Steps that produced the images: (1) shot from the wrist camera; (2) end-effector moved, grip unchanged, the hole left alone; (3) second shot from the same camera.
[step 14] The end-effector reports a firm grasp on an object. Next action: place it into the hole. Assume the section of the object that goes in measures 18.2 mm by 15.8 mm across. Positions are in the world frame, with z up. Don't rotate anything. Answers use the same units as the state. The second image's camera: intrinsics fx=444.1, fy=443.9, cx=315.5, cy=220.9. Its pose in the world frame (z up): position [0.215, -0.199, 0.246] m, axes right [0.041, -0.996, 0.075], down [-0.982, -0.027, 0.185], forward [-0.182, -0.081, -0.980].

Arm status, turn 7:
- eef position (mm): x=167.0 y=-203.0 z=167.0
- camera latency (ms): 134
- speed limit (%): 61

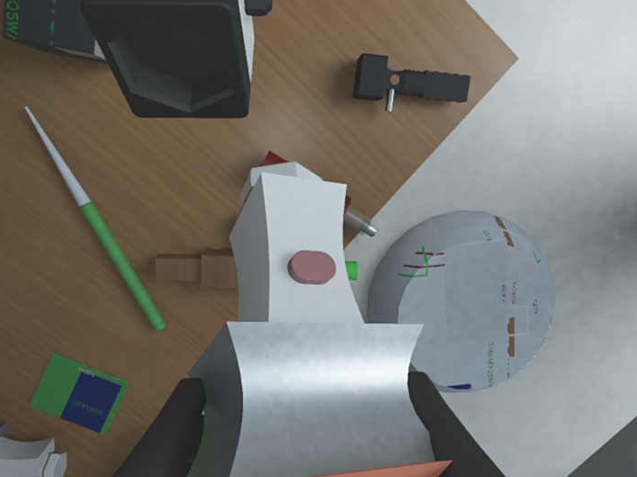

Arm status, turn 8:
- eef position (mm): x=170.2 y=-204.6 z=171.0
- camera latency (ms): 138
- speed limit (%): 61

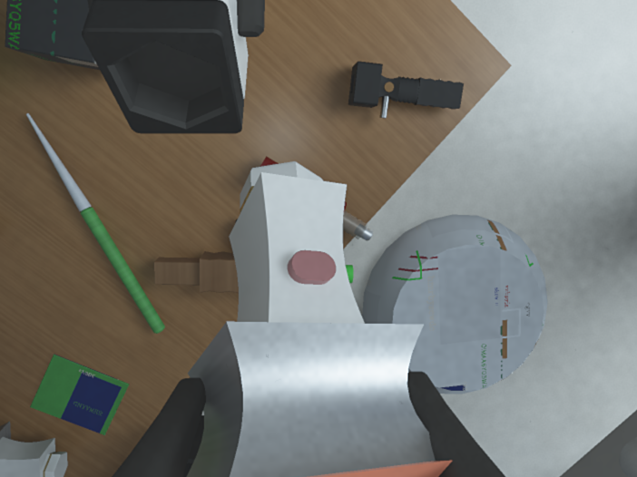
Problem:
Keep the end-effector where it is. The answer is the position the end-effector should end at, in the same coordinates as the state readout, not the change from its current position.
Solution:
x=170.2 y=-204.6 z=171.0
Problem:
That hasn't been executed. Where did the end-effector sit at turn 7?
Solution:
x=167.0 y=-203.0 z=167.0
